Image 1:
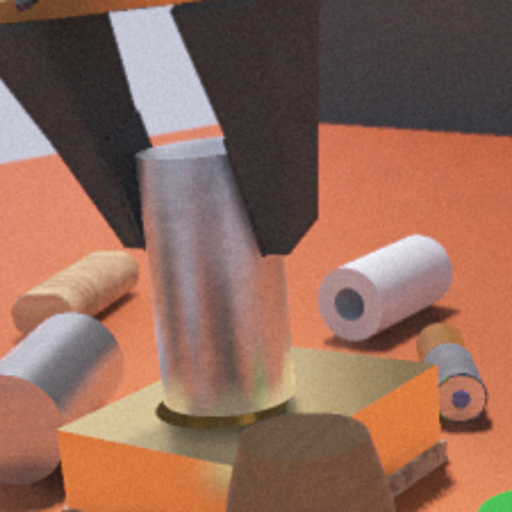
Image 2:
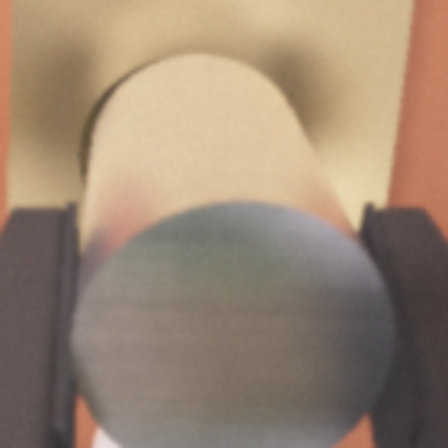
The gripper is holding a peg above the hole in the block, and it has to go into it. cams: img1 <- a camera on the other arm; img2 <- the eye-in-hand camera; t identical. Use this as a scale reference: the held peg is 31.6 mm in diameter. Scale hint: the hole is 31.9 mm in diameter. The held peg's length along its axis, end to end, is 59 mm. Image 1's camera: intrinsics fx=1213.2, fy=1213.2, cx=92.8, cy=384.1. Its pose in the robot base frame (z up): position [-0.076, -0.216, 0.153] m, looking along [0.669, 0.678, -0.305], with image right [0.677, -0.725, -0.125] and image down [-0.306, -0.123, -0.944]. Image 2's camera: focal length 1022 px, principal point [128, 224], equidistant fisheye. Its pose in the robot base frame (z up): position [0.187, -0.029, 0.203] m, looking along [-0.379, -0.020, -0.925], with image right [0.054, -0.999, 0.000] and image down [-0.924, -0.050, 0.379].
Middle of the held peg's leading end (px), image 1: [228, 393]
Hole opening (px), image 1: [220, 404]
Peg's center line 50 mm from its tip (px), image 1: [208, 186]
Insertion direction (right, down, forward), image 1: [0.13, 0.94, 0.31]
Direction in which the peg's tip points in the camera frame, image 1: [0.13, 0.94, 0.31]
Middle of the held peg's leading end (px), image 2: [197, 157]
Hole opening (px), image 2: [183, 158]
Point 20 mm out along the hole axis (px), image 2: [191, 206]
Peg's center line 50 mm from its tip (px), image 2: [227, 311]
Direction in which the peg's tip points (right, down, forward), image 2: [0.00, -0.38, 0.93]
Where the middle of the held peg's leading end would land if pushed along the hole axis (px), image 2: [195, 151]
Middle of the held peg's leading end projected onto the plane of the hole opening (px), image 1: [229, 404]
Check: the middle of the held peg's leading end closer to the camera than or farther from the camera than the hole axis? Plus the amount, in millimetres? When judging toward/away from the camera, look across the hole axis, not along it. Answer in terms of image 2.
Closer, 0.7 mm
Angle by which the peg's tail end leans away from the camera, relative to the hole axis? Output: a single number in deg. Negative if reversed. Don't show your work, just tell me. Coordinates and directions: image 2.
0
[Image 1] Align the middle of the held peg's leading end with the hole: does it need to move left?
Yes
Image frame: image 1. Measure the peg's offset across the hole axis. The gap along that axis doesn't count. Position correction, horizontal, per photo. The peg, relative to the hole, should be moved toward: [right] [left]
Left
